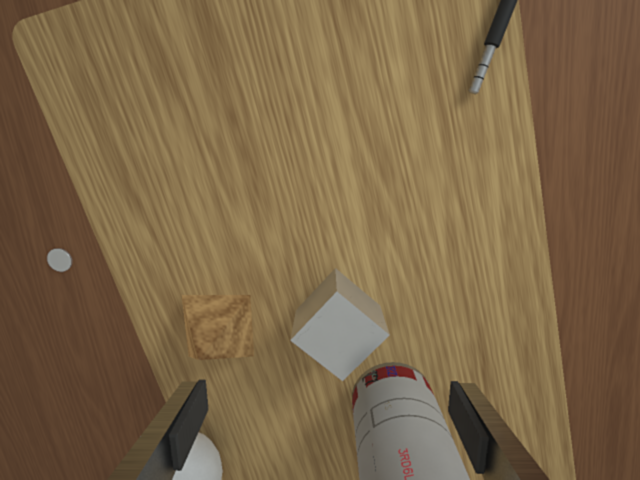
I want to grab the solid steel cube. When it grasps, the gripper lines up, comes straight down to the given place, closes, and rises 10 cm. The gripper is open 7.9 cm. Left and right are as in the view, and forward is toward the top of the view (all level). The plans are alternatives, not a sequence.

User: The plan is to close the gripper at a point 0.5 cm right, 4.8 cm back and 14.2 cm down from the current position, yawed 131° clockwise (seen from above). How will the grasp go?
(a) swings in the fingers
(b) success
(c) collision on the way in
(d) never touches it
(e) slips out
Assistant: b

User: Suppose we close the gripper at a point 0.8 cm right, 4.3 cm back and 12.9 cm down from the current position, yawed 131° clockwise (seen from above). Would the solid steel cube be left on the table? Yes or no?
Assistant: No

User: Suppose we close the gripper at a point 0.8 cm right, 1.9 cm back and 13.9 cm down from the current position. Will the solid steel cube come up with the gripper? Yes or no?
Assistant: No
